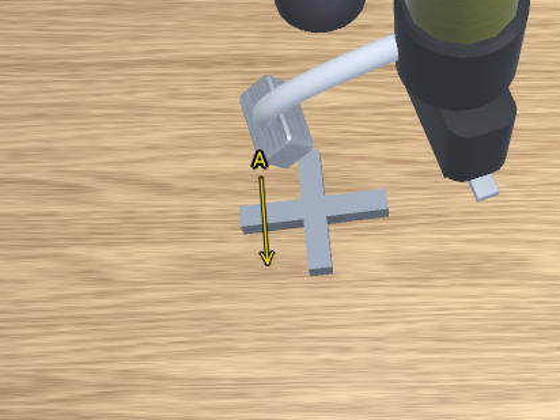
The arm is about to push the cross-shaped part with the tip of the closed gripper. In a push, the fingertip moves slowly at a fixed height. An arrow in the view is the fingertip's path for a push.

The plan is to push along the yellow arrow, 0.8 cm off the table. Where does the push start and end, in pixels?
From (261, 178) to (267, 263)

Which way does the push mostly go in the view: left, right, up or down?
down

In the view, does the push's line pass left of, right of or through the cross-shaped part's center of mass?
Left of it

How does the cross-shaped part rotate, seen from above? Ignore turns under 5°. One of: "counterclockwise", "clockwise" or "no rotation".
counterclockwise
